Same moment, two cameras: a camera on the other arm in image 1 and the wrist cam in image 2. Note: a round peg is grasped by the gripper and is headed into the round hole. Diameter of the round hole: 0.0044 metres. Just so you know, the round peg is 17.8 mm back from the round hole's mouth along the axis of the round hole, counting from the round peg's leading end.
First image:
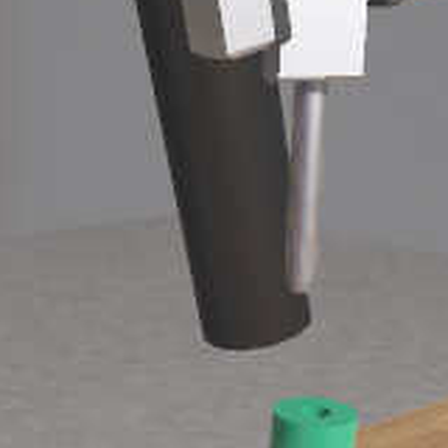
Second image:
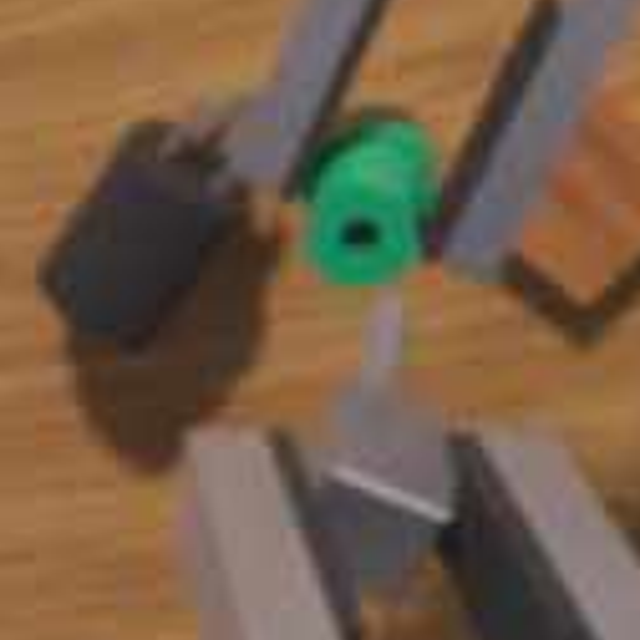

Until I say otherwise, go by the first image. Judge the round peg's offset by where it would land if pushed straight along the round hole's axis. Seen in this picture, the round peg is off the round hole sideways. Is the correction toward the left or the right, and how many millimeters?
Toward the right, 3.9 mm
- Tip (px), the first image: (299, 291)

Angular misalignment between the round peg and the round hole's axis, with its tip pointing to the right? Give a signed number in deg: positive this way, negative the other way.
3

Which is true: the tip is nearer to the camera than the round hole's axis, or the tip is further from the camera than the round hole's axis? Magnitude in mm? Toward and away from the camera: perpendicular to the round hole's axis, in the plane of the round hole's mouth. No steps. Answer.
Nearer, 1.8 mm

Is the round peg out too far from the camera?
No
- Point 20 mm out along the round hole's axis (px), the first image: (330, 273)
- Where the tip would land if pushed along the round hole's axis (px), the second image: (399, 247)
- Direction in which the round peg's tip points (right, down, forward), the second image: [0.24, -0.50, 0.83]
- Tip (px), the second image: (391, 308)

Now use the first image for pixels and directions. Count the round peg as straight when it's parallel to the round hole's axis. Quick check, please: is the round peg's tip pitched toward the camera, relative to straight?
Yes

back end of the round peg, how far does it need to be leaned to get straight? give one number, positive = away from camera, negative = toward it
-3°
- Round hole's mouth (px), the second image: (360, 238)
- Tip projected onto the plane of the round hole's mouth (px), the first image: (287, 413)
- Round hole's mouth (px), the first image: (315, 411)
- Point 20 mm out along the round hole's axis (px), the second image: (346, 307)
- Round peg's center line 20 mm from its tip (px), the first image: (307, 136)
